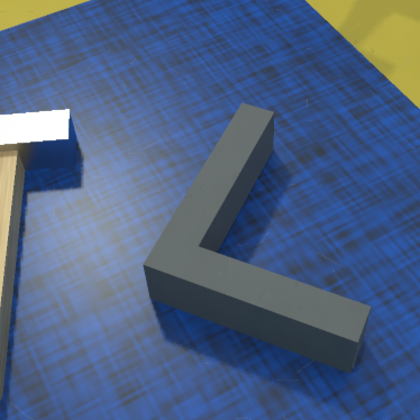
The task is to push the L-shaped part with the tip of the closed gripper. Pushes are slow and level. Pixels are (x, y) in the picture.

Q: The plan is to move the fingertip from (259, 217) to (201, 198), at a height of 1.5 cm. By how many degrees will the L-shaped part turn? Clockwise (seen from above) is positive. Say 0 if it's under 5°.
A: -13

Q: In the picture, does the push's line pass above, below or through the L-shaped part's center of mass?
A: Above it

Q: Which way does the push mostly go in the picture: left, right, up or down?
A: left
